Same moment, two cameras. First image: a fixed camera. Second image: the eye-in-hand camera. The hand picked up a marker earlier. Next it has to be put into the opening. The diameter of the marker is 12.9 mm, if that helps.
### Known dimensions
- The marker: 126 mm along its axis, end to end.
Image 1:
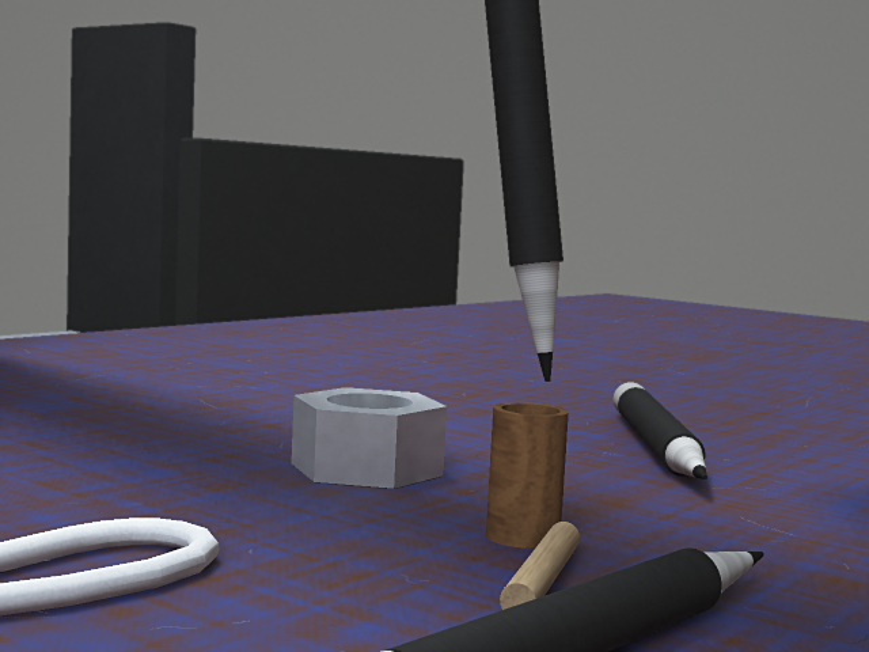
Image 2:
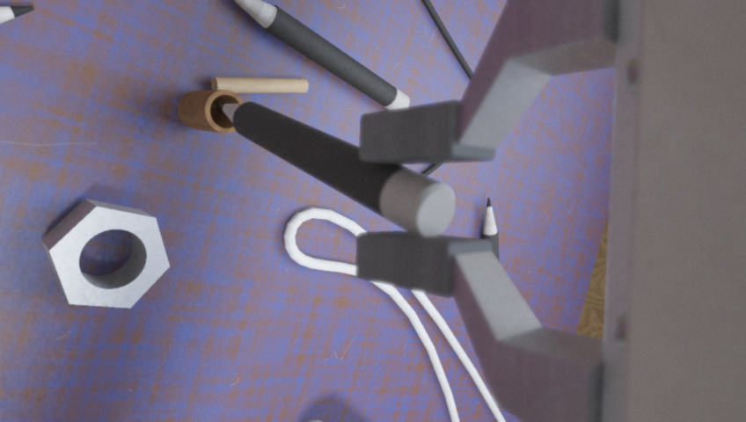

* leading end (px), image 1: (547, 381)
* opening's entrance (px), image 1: (530, 409)
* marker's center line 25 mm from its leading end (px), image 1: (537, 277)
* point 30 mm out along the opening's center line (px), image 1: (538, 282)
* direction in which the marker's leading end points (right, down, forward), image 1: [0.09, 1.00, 0.01]
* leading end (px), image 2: (221, 105)
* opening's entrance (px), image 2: (226, 111)
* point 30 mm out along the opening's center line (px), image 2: (260, 113)
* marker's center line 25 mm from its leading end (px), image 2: (246, 118)
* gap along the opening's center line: 6.2 mm
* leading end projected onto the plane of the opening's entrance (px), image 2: (214, 105)
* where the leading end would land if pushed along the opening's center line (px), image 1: (546, 407)
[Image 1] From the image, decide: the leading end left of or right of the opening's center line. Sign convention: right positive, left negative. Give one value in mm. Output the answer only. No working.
+3.6
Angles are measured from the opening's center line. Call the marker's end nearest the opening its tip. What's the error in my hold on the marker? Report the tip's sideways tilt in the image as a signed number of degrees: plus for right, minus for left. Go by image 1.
9°
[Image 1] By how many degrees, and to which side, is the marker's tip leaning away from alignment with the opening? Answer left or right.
9 degrees, right
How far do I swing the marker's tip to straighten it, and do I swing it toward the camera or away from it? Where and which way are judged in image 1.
5°, away from the camera
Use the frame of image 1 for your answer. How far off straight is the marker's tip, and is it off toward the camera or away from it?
5°, toward the camera
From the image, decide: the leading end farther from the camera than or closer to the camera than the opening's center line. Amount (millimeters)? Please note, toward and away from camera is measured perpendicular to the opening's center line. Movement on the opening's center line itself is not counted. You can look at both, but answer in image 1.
4.1 mm farther
